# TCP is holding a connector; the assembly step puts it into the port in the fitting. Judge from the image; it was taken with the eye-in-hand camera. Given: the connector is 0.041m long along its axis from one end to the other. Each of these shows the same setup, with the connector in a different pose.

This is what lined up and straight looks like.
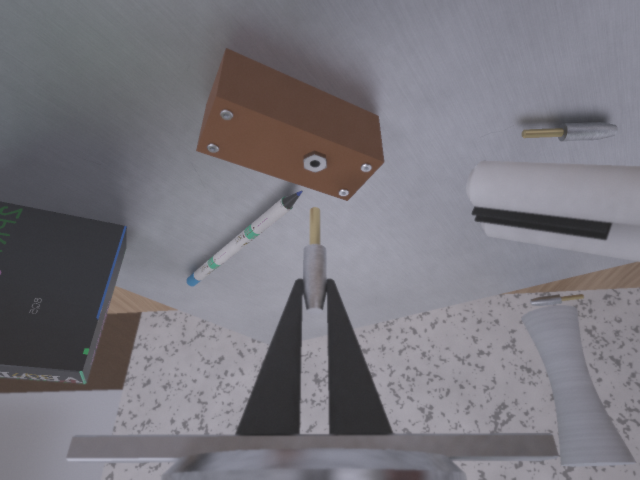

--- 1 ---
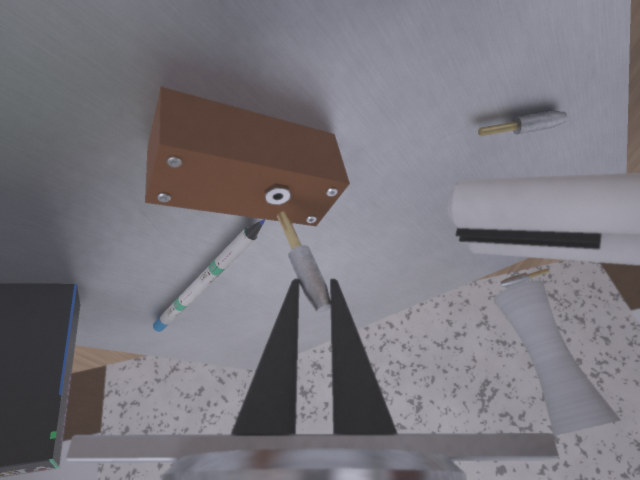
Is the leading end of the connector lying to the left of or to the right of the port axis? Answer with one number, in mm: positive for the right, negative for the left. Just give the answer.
0

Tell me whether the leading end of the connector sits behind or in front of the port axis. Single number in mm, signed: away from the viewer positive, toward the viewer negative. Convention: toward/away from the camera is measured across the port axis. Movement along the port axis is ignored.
+1

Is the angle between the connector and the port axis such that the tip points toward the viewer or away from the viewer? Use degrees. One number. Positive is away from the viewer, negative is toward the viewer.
-0.4

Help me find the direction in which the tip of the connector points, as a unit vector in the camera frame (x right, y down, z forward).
[-0.38, -0.78, 0.49]

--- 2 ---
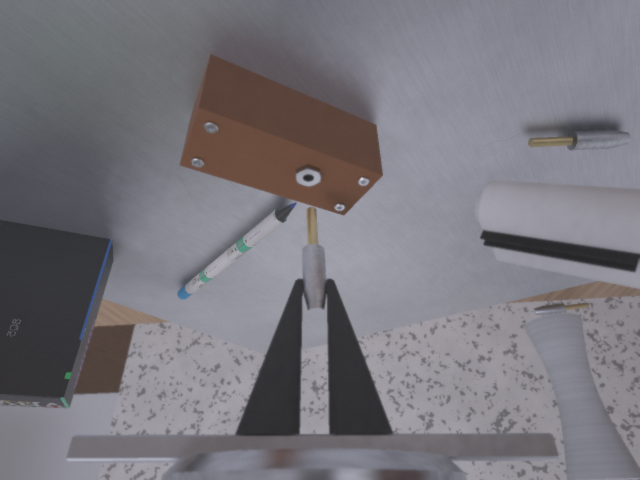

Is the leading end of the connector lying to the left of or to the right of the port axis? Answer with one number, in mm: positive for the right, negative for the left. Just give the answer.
+1

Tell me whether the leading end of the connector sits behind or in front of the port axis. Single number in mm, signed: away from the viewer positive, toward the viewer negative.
+6

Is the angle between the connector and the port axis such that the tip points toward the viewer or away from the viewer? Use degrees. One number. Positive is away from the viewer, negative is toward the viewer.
0.0

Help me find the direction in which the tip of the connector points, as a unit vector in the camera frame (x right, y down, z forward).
[-0.05, -0.84, 0.53]

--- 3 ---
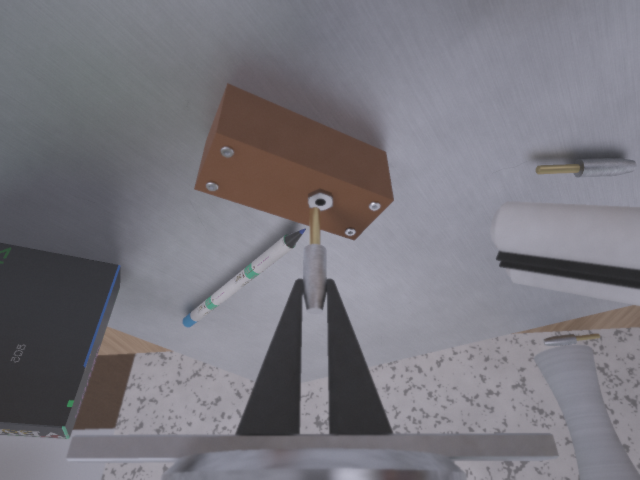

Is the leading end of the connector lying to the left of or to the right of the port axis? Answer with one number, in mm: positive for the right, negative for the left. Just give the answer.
-2

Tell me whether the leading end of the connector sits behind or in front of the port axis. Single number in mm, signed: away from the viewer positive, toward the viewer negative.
0

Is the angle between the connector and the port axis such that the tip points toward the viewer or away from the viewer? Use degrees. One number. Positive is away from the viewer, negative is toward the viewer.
-4.5

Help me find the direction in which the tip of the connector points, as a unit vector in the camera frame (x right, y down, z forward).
[-0.01, -0.85, 0.53]

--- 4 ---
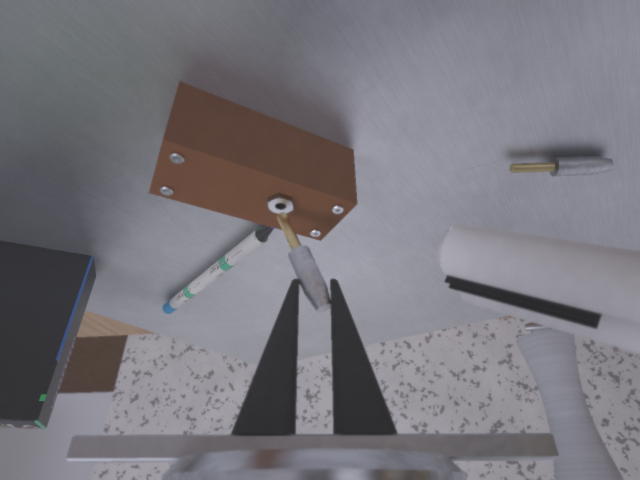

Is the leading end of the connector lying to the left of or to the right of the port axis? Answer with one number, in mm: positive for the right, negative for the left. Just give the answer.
0

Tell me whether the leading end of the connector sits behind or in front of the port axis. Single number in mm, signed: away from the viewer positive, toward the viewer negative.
+3

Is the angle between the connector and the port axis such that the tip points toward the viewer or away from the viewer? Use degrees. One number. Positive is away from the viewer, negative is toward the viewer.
+3.5

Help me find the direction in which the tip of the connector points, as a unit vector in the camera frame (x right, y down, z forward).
[-0.39, -0.77, 0.50]

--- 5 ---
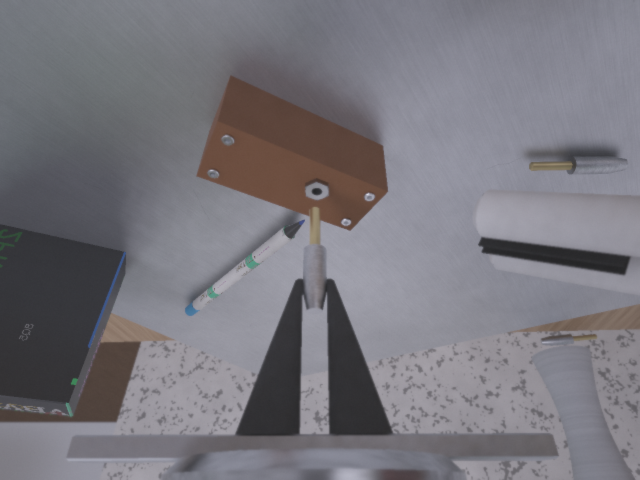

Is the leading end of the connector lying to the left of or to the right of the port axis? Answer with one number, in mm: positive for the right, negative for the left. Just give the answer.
-1

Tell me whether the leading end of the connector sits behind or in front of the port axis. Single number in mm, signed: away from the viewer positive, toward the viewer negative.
-2

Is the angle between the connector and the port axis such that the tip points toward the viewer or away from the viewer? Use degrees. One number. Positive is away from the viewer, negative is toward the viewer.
-4.6

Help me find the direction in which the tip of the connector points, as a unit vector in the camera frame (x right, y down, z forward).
[-0.01, -0.85, 0.53]

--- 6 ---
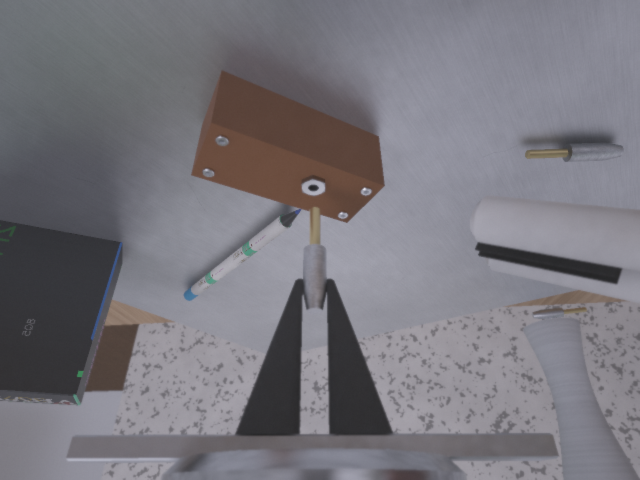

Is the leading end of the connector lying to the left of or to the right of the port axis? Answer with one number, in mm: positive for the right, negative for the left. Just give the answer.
+1

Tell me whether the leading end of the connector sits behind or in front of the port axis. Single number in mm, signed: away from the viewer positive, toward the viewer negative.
-2

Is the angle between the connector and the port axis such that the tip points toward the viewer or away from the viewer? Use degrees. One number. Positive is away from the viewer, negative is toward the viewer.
0.0

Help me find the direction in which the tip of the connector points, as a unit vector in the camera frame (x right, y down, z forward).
[-0.01, -0.85, 0.53]

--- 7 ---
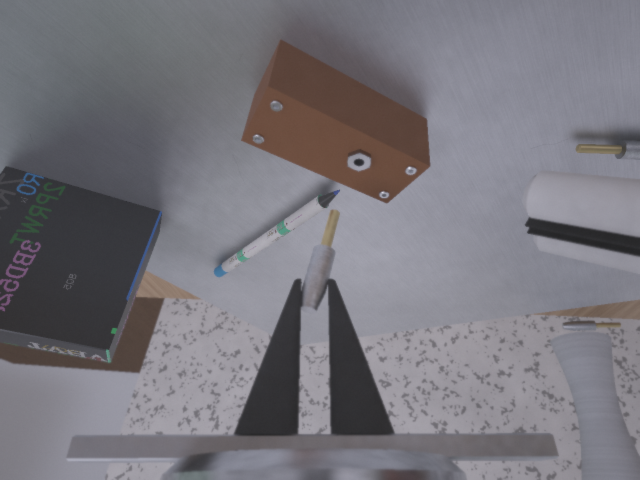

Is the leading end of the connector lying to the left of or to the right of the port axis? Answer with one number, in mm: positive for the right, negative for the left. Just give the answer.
-8

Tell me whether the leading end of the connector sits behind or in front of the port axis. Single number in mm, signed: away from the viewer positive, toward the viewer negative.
+3

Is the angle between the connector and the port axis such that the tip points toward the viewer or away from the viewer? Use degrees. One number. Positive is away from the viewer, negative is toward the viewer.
+0.6

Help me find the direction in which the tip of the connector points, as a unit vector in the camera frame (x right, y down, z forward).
[0.23, -0.81, 0.53]
